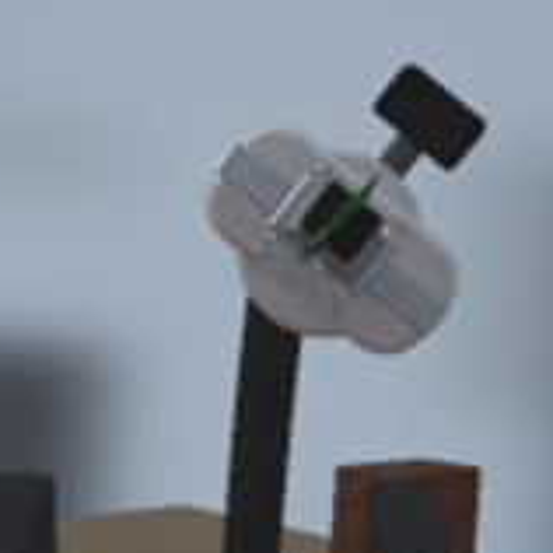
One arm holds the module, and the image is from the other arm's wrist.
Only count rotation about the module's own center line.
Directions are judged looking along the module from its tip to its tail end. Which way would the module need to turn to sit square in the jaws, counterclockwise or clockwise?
counterclockwise
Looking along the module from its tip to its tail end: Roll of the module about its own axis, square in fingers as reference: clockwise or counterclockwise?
clockwise
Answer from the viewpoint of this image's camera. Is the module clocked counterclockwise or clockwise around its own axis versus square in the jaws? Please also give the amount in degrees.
6° clockwise
